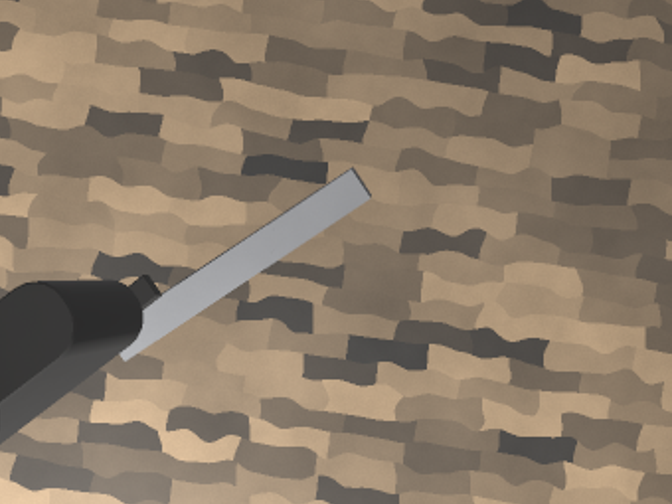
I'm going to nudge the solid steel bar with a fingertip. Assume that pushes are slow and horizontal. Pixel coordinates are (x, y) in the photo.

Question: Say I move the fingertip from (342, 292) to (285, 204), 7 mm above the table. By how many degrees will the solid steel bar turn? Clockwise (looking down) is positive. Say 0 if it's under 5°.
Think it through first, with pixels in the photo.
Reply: In the photo, it goes mostly up.
The center of mass is at (242, 261).
The push's line passes right of the center of mass.
Pushing up, right of the center of mass, turns it counterclockwise.
Answer: -23
